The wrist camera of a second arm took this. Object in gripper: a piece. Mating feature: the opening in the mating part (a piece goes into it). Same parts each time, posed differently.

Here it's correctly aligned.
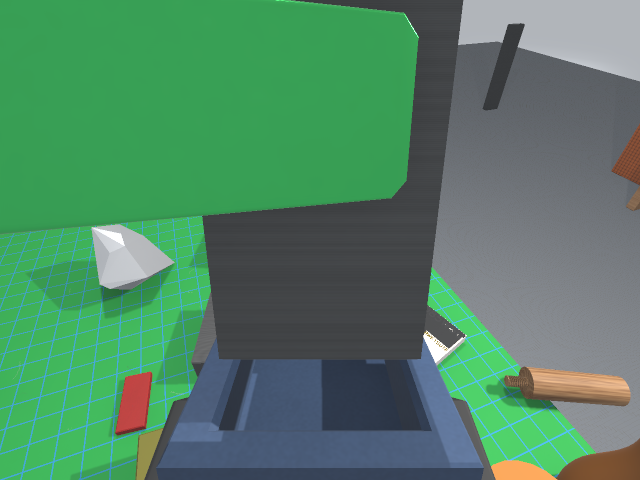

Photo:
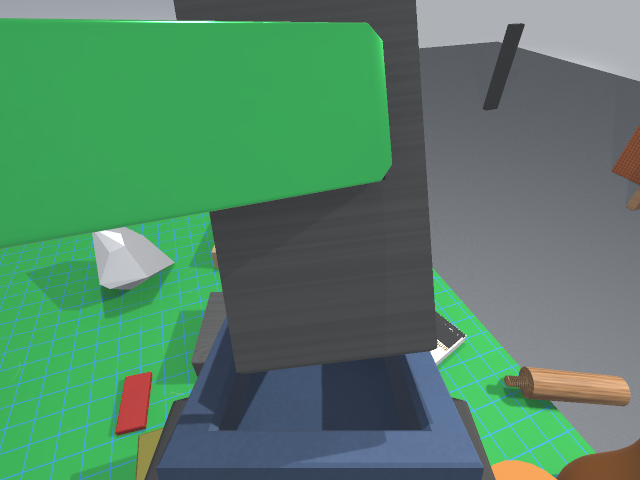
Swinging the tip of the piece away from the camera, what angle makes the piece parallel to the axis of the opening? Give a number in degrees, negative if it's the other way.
10

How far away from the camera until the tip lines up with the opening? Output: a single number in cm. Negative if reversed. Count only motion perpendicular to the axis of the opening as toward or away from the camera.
0.1

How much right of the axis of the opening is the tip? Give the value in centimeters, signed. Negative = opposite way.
0.2

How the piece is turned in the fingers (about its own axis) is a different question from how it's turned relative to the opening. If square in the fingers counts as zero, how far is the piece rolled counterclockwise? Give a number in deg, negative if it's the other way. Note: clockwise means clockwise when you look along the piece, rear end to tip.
1

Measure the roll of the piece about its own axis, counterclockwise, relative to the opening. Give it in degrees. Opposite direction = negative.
2

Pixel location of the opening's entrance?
(320, 357)

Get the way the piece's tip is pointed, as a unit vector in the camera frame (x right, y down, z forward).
[0.11, 0.98, 0.17]

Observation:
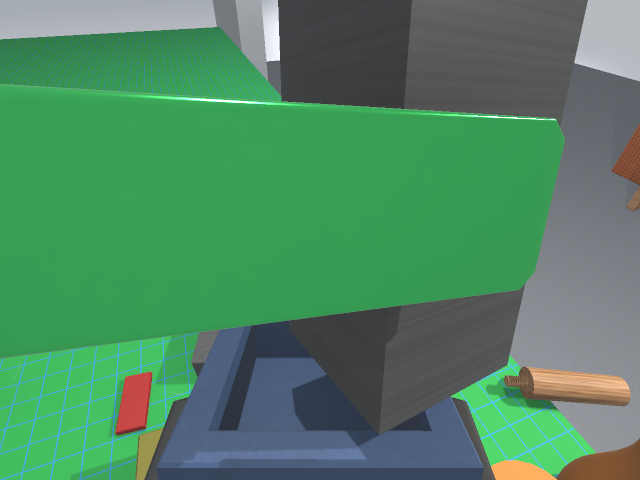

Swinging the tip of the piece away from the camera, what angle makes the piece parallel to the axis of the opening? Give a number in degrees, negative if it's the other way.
0

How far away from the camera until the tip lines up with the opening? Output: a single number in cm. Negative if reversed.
-0.2

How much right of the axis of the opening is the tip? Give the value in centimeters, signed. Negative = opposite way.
1.2

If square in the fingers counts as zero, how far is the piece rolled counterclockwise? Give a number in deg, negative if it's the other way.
30

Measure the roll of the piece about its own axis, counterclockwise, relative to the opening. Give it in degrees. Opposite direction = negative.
30

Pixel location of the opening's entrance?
(320, 357)

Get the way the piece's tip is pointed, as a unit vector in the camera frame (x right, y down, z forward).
[0.00, 0.94, 0.34]

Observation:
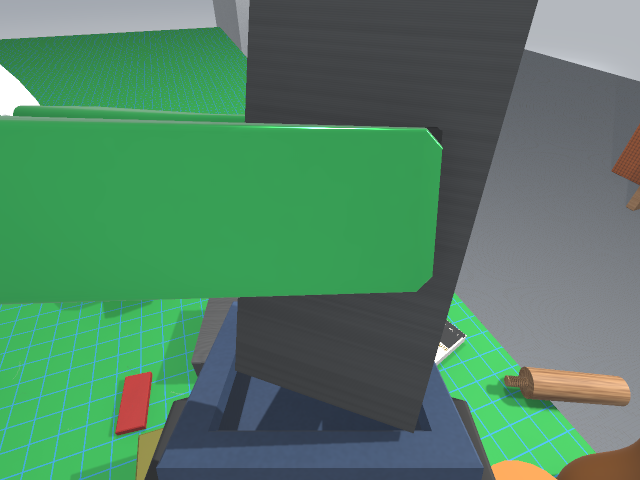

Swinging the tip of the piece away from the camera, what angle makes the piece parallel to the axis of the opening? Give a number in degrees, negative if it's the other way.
-1

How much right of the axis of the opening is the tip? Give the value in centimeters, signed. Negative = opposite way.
0.4

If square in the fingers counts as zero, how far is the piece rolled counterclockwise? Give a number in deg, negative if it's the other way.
-3

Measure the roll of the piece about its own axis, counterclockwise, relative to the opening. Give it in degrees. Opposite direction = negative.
-18

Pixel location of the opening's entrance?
(320, 357)

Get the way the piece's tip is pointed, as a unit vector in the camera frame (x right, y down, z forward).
[-0.12, 0.93, 0.35]

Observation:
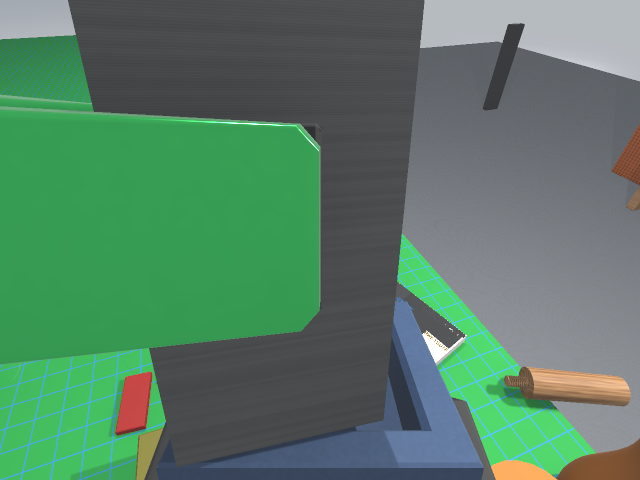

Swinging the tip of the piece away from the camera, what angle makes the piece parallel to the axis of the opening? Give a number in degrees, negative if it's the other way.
-3

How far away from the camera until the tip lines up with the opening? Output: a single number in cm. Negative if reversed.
0.5

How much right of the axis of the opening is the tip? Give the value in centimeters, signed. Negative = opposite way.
-0.8

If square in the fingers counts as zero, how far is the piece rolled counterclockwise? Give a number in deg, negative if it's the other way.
17

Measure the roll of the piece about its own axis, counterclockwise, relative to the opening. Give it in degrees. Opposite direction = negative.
14

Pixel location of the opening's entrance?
(320, 357)

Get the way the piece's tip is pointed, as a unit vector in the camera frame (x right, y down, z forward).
[0.00, 0.92, 0.39]

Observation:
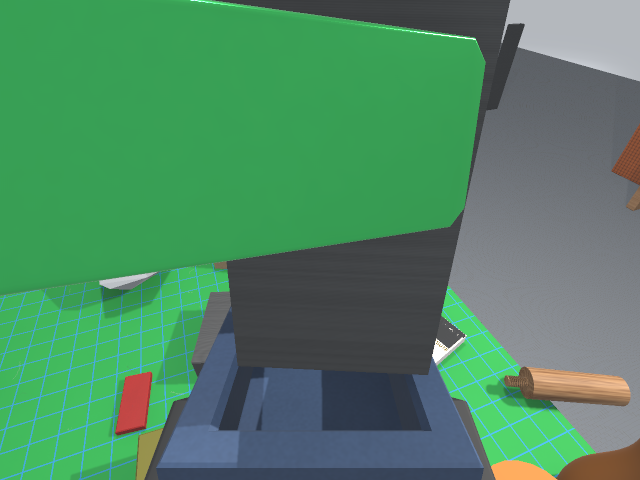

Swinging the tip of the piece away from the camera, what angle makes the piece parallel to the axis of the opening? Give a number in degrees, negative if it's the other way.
-6

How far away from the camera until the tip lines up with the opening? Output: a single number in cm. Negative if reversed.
-0.2

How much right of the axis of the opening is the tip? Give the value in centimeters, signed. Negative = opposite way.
0.2

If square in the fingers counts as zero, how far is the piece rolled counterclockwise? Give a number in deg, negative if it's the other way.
-9

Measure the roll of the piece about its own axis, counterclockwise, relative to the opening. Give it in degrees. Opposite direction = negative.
-2

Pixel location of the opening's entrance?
(320, 357)

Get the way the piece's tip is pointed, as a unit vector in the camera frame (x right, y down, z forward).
[-0.02, 0.90, 0.44]
